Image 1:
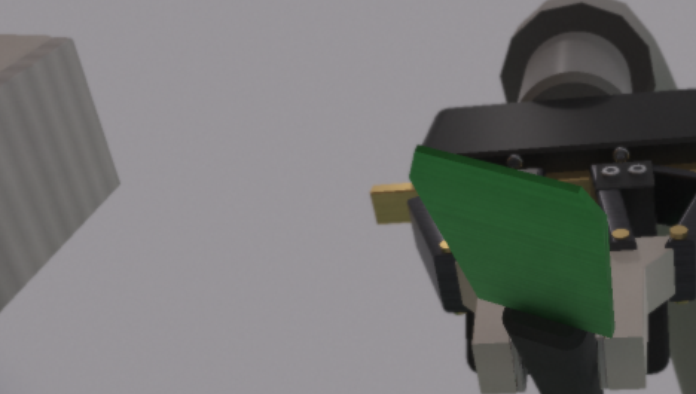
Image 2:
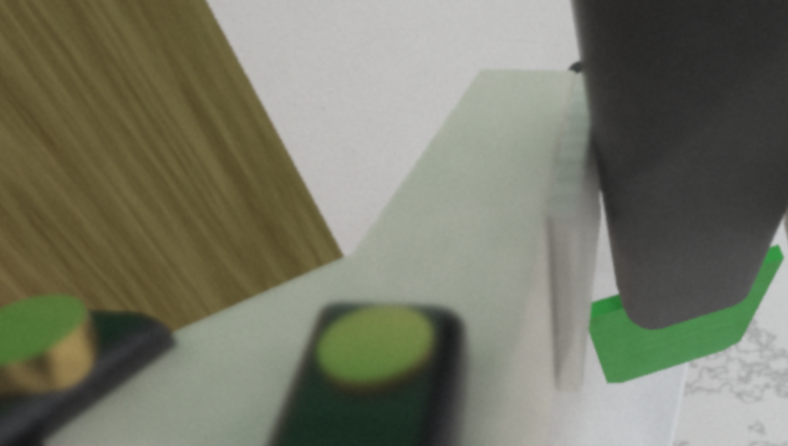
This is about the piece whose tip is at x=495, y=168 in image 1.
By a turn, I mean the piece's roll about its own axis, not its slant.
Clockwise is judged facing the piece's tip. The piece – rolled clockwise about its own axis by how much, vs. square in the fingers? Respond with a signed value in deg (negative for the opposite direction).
+19
